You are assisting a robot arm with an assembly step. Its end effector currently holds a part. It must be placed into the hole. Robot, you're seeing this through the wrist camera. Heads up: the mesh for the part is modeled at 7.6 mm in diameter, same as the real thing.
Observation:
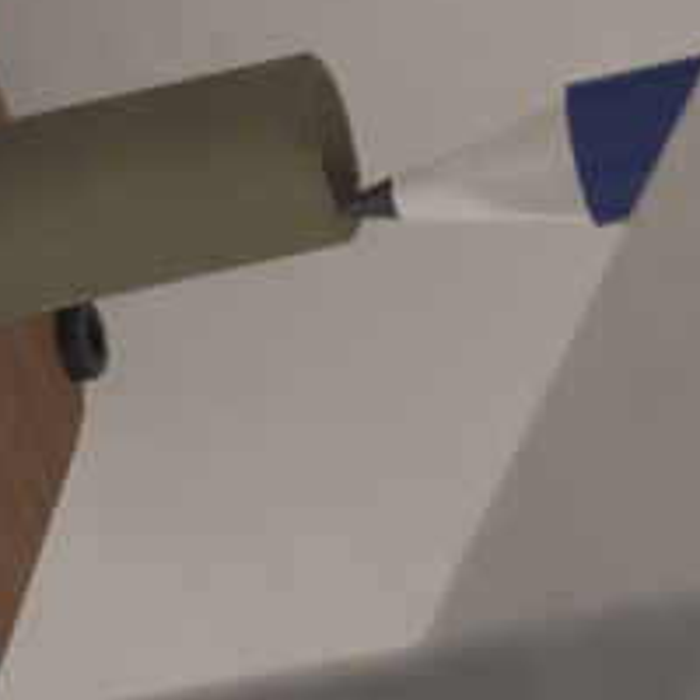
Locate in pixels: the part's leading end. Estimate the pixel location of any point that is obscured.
(336,211)
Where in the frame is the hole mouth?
(335,145)
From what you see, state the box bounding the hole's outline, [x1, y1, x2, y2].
[312, 74, 357, 217]
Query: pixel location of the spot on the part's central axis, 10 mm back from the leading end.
(523,169)
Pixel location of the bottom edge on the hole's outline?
(351,217)
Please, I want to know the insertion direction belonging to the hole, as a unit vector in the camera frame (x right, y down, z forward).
[-0.97, 0.22, 0.05]
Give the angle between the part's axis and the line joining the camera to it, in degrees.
77
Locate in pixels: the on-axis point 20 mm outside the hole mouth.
(689,65)
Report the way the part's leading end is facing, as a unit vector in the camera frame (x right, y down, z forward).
[-0.97, 0.22, 0.05]
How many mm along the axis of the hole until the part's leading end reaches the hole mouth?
1 mm
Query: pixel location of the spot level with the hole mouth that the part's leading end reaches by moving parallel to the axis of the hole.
(315,215)
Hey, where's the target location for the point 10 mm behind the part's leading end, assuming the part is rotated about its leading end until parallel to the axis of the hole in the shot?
(523,169)
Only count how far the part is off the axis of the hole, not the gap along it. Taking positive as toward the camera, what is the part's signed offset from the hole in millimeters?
+8 mm
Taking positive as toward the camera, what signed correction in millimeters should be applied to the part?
-8 mm
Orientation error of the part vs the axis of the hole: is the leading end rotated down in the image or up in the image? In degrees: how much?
0°
